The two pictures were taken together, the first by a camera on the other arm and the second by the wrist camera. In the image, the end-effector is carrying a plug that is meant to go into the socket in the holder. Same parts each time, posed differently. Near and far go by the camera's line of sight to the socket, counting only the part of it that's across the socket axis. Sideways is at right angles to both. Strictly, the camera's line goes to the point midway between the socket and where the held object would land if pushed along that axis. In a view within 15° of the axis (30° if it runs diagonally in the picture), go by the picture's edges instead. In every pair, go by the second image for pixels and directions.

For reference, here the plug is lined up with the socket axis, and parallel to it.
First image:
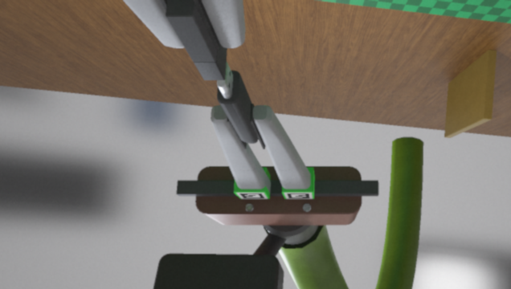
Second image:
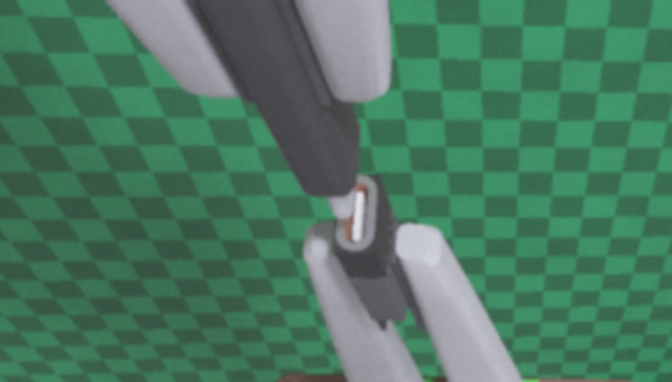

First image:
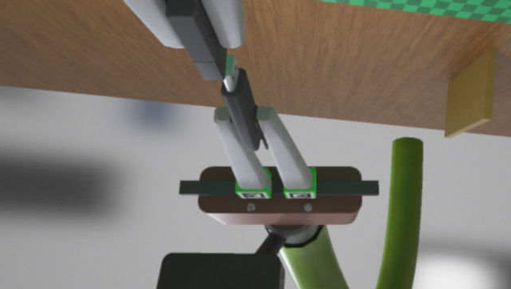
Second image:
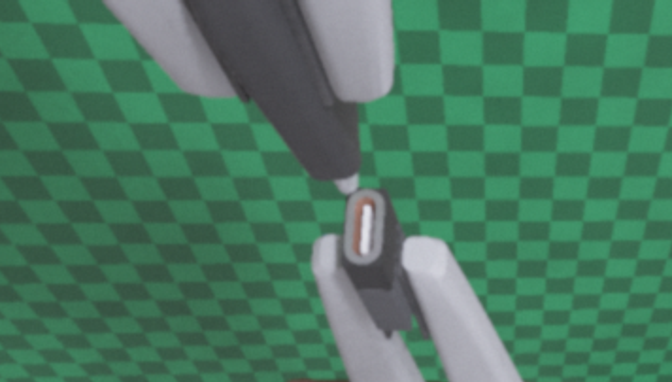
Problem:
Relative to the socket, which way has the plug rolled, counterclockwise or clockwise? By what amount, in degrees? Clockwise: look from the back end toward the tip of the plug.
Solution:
6° counterclockwise
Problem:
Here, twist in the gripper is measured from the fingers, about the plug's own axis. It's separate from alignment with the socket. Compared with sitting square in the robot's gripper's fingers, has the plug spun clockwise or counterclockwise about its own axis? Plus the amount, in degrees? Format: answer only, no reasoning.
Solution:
6° counterclockwise
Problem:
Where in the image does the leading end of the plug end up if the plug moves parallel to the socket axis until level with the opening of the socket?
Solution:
x=362, y=197
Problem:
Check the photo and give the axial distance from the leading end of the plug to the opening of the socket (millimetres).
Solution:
9

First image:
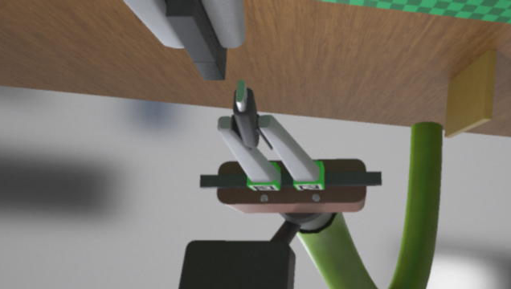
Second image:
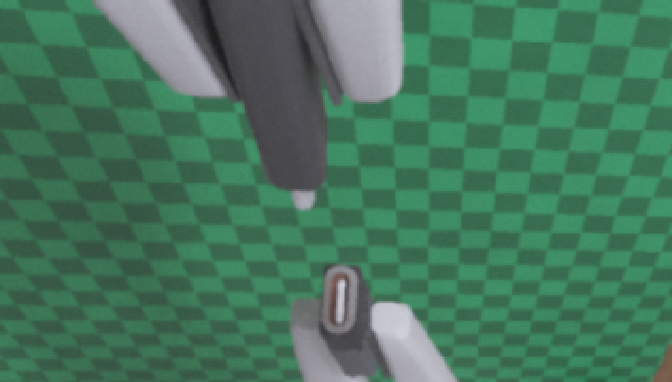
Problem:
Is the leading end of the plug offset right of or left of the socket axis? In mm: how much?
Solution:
2 mm right
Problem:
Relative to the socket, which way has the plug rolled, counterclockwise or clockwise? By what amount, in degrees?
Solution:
2° counterclockwise
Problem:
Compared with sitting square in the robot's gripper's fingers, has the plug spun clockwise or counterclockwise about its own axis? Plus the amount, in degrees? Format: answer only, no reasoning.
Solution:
2° counterclockwise
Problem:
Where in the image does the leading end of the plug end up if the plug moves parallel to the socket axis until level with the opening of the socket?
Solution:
x=341, y=263
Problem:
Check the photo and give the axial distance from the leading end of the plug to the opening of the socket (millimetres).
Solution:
27
